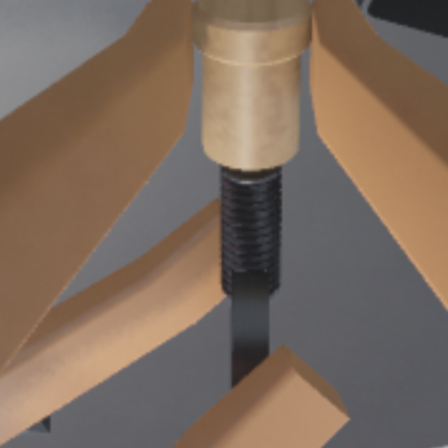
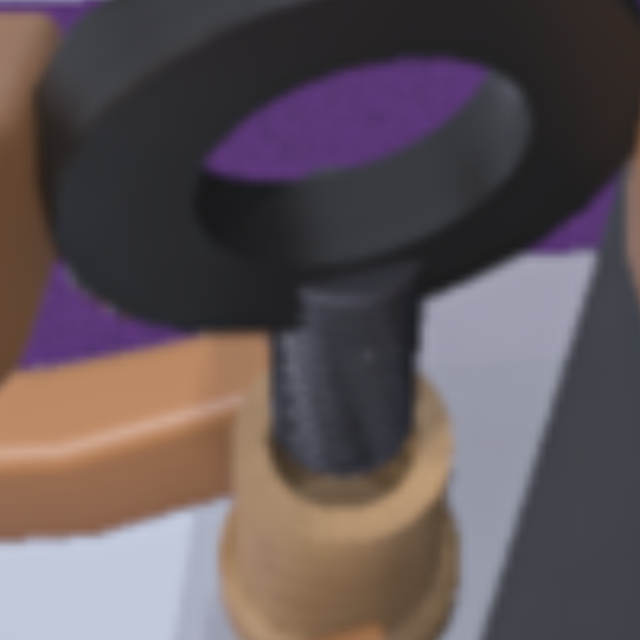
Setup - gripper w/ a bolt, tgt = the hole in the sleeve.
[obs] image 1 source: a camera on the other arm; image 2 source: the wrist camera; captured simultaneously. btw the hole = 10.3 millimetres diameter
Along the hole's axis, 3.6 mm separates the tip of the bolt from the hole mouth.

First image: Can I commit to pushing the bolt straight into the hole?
Yes. It's lined up and straight, so slide it straight in.
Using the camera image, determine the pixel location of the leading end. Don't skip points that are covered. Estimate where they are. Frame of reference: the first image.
[251, 164]
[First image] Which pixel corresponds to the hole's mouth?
[251, 144]
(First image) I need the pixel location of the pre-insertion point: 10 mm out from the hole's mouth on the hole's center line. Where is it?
[250, 199]
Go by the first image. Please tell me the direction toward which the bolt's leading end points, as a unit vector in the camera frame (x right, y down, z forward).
[0.01, -0.94, -0.34]
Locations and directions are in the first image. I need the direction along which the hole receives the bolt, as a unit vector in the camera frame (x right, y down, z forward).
[0.01, -0.94, -0.34]
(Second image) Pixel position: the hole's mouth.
[342, 439]
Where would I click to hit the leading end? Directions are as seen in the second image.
[343, 413]
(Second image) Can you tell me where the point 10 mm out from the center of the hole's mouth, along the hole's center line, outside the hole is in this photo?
[344, 368]
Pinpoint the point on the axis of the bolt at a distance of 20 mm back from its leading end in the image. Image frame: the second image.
[346, 259]
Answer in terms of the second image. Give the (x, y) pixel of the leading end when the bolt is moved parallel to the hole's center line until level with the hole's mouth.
[342, 438]
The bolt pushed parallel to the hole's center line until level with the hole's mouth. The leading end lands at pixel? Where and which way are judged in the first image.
[251, 143]
